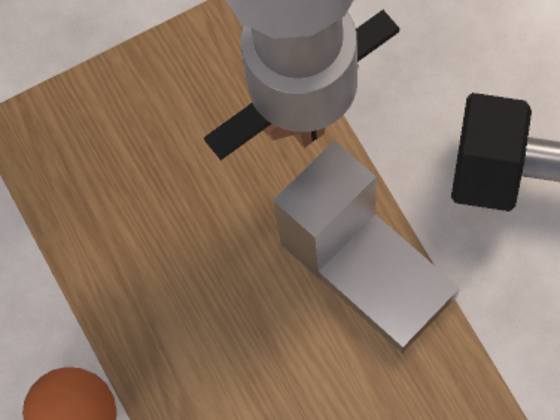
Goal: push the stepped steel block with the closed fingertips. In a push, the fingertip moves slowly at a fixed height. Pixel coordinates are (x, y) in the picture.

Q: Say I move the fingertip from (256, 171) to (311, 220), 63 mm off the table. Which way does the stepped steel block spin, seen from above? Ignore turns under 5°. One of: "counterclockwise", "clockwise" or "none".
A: counterclockwise
